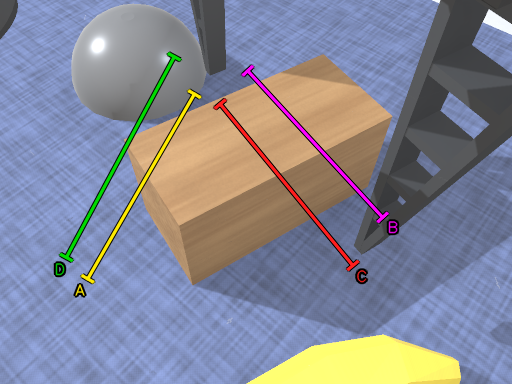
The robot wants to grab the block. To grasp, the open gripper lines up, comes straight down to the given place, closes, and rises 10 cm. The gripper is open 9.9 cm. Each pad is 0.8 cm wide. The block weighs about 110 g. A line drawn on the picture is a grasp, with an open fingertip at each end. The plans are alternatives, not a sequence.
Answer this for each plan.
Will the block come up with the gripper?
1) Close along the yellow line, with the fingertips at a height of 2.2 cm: No
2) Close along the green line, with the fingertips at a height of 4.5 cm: No
